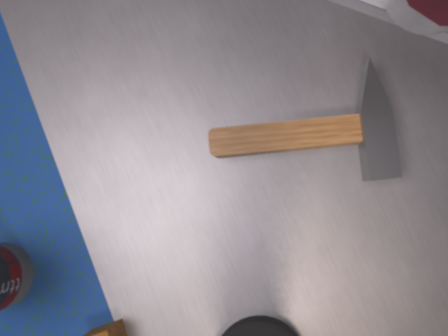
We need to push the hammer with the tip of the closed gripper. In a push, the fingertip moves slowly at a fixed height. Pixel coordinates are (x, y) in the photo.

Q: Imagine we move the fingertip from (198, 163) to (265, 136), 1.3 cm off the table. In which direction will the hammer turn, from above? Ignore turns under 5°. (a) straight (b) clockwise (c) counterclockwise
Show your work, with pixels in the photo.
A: In the photo, it goes mostly right.
The center of mass is at (368, 131).
The push's line passes above the center of mass.
Pushing right, above the center of mass, turns it clockwise.
Answer: b
